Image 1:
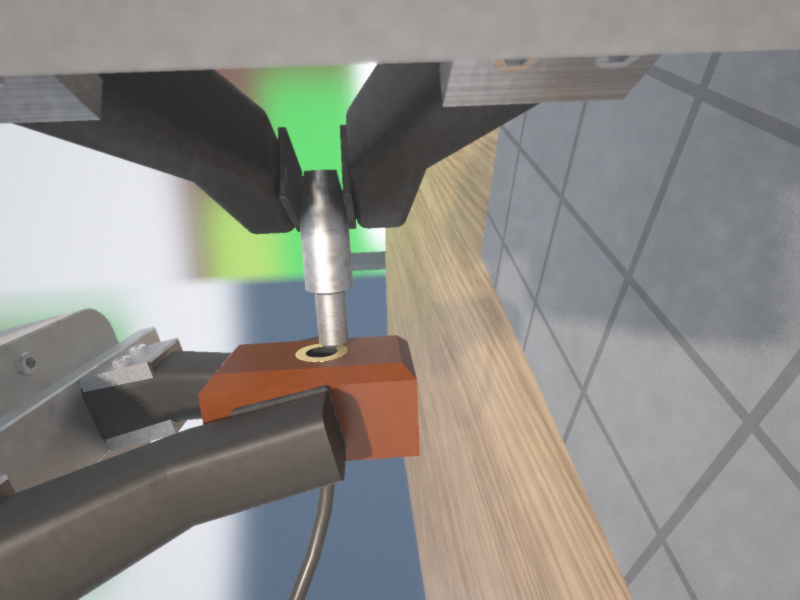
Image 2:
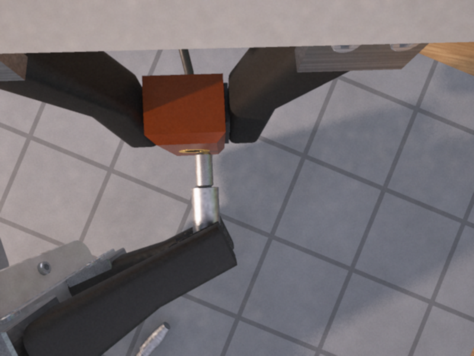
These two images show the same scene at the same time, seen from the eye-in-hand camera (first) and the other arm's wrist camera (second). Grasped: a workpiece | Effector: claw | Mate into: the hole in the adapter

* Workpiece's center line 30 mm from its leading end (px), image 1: (321, 179)
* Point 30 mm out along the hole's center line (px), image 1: (307, 182)
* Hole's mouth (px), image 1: (321, 352)
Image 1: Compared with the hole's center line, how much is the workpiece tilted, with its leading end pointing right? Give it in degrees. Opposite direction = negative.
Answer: 0
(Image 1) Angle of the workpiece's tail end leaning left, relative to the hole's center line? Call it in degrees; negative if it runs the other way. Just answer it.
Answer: 0
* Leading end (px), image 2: (203, 152)
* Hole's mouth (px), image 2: (194, 151)
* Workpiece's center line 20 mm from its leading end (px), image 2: (206, 216)
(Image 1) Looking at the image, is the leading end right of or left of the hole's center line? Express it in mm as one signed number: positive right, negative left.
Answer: +2.4
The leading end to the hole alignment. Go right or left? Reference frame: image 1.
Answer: Left
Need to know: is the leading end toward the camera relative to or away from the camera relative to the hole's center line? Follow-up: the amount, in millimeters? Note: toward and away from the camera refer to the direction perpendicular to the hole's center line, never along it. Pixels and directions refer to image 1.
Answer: Away, 2.3 mm
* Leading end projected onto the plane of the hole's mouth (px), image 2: (203, 151)
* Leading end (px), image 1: (334, 344)
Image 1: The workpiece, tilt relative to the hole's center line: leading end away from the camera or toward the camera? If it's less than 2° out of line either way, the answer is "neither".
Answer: neither
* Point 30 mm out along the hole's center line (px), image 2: (198, 249)
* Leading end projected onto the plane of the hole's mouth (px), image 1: (334, 346)
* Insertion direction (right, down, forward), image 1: [0.04, 0.97, 0.23]
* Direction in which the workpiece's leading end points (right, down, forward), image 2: [-0.05, -1.00, 0.01]
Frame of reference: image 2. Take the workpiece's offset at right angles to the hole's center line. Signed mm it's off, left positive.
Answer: -2.7 mm
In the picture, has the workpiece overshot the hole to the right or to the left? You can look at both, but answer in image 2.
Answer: It has overshot to the right.
